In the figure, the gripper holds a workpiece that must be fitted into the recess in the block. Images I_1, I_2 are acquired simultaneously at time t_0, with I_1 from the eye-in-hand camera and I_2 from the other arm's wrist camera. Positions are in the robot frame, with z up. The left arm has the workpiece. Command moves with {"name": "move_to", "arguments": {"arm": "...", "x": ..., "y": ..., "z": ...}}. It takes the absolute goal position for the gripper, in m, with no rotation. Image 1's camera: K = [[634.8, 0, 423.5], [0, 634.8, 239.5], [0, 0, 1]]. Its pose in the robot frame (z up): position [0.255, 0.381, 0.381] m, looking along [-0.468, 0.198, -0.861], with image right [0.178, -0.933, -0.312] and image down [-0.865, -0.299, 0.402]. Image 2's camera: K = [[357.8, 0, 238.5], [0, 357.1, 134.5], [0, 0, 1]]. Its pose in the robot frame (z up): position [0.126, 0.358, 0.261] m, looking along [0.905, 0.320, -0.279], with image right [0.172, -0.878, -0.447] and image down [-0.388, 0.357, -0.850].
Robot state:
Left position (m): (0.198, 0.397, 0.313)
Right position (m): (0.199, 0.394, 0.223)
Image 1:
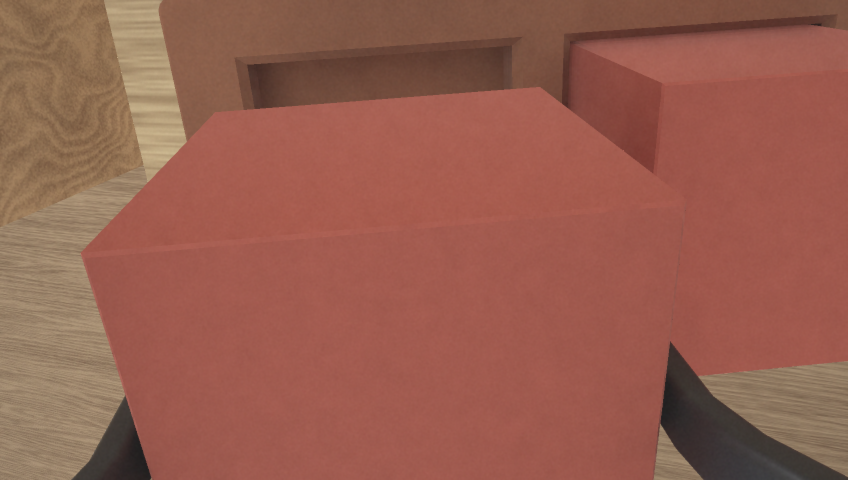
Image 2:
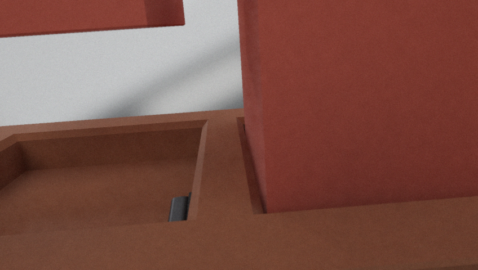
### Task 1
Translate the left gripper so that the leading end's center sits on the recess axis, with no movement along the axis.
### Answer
{"name": "move_to", "arguments": {"arm": "left", "x": 0.201, "y": 0.397, "z": 0.313}}
